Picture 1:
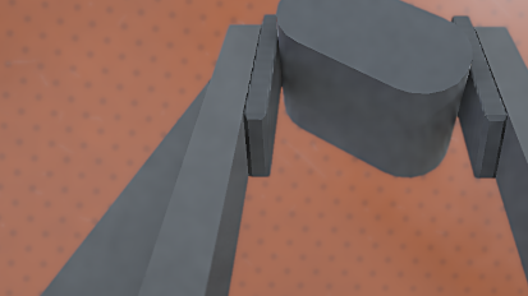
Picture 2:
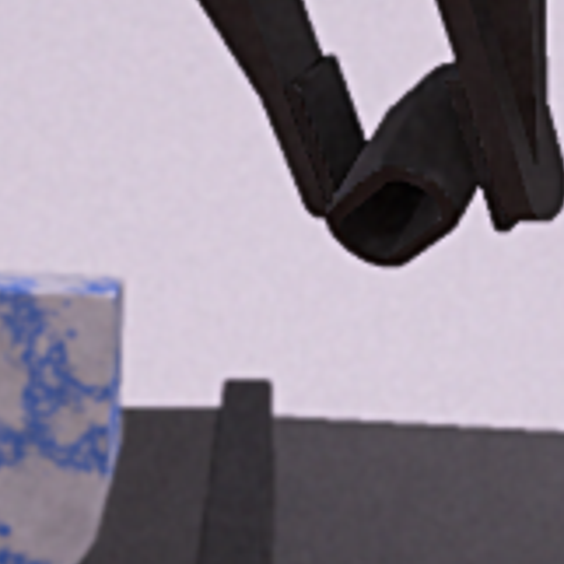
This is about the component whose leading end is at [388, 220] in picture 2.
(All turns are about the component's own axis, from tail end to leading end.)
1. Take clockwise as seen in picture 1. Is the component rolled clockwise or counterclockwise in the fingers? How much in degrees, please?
Clockwise, 31°
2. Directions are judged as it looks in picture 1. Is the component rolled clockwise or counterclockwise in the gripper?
Clockwise
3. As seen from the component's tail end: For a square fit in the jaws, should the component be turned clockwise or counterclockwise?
Counterclockwise
